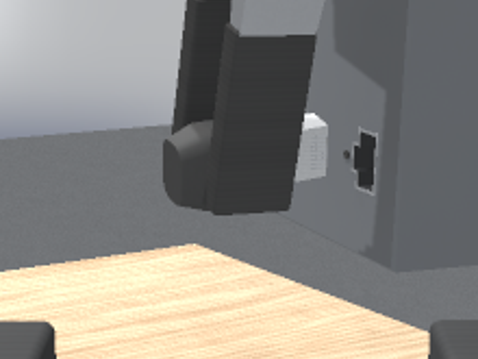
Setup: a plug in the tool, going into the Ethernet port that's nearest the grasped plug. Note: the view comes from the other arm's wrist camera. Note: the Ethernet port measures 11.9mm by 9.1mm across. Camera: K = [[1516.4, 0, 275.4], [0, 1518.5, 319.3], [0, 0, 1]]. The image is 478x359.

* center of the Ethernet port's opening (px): (366, 161)
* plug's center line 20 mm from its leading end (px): (234, 160)
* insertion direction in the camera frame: [0.90, -0.09, 0.43]
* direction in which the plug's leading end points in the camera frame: [0.89, -0.21, 0.39]
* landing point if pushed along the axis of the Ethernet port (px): (364, 142)
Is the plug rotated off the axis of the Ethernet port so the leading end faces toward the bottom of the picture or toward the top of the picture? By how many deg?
up, 7°
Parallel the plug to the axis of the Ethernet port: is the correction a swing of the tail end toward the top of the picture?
yes
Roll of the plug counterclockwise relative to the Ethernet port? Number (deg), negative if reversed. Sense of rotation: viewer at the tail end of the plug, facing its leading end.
-13
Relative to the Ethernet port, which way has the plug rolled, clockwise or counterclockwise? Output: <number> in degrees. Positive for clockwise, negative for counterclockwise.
+13
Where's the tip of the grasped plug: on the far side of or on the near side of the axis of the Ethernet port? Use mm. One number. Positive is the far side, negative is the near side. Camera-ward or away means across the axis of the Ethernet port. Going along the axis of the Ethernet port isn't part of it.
+0.6
